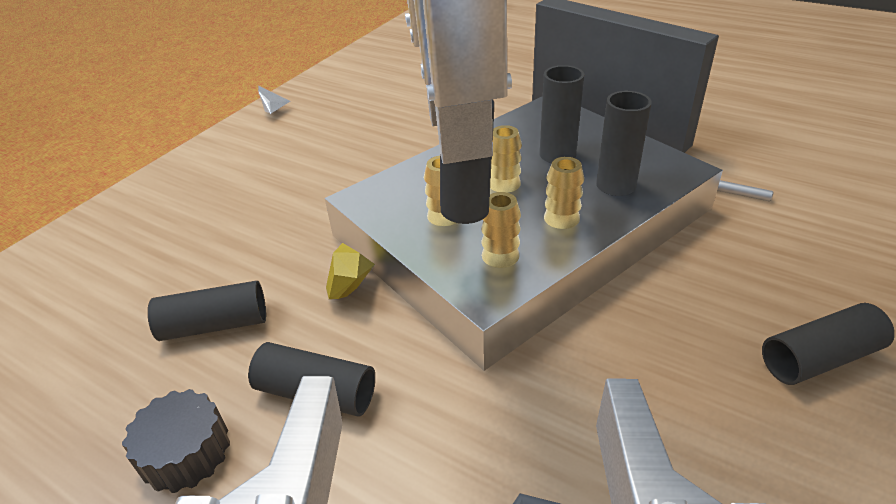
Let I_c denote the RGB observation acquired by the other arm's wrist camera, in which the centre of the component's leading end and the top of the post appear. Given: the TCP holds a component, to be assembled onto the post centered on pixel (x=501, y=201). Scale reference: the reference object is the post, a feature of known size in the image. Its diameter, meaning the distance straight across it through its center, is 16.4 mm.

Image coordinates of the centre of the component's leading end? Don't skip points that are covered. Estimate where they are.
[464, 210]
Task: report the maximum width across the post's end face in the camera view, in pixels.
32 px
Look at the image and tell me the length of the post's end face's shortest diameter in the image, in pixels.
19 px
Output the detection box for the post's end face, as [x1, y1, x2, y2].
[485, 191, 516, 210]
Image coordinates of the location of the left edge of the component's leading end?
[440, 209]
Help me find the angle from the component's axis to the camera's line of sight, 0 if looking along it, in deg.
57 degrees
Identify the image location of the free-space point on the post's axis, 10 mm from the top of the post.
[501, 180]
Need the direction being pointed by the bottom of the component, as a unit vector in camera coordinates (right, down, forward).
[0.00, 0.80, 0.60]
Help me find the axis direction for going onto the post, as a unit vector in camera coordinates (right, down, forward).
[0.05, 0.76, 0.65]
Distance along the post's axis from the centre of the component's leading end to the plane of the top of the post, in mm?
0.9 mm
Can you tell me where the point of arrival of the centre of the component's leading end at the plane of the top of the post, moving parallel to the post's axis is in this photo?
[464, 212]
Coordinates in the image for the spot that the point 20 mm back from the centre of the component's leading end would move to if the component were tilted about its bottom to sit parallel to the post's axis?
[462, 167]
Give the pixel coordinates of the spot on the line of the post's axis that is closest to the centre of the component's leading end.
[501, 199]
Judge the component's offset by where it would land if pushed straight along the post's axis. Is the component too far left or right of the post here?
left
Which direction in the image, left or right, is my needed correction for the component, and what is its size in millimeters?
Right, 14.6 mm
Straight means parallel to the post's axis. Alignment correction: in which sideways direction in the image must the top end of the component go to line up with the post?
Left
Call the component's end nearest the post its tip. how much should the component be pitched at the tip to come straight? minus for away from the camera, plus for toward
-4°
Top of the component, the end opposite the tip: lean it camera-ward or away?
Camera-ward
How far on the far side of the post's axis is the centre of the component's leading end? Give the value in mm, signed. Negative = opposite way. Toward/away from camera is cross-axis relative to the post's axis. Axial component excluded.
-7.0
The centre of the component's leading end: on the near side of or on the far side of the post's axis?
Near side
